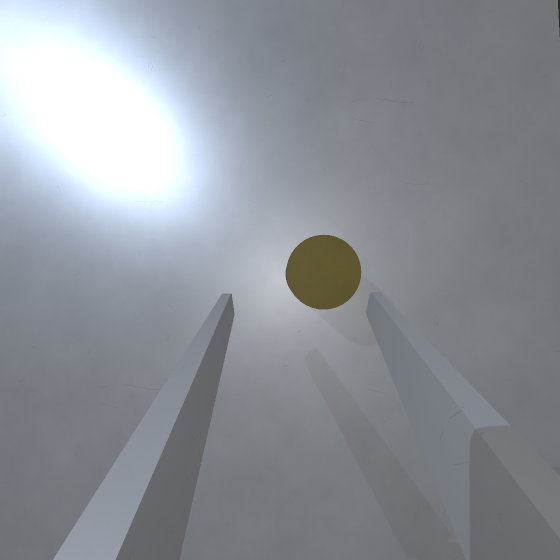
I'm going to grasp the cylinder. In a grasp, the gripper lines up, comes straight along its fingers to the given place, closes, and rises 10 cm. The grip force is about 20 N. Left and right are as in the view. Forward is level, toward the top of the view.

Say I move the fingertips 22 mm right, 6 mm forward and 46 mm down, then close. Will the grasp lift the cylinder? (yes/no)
yes

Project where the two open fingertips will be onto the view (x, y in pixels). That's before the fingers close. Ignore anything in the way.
[272, 290] and [374, 289]

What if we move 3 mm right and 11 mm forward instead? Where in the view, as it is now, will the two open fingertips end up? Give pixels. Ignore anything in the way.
[238, 285] and [373, 284]

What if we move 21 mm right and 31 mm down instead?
[271, 299] and [382, 298]

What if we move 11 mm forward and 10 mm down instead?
[236, 284] and [362, 283]

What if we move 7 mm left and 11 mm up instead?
[215, 305] and [362, 304]
